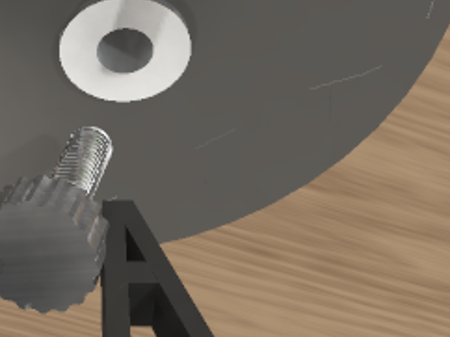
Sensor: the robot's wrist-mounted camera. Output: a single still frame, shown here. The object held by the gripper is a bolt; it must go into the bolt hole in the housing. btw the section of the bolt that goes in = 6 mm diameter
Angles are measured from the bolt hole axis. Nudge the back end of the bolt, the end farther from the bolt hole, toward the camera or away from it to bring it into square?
Away from it
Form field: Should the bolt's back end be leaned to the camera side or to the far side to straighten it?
The back end should be leaned 15° to the far side.
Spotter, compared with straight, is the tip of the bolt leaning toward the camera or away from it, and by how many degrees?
Away from the camera, 15°
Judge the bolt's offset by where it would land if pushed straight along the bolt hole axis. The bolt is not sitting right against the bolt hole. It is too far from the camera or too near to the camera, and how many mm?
Too far from the camera, by 9.9 mm.
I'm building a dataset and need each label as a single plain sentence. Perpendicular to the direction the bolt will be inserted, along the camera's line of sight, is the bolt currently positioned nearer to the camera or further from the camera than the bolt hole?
It is positioned further from the camera.
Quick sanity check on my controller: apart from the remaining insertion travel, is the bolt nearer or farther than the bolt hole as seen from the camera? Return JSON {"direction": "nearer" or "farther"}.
{"direction": "farther"}
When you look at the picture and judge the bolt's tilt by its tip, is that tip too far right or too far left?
The tip is too far right.
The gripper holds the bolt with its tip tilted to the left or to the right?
The tip is tilted to the right.
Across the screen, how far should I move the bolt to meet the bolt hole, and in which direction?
5.1 mm to the right
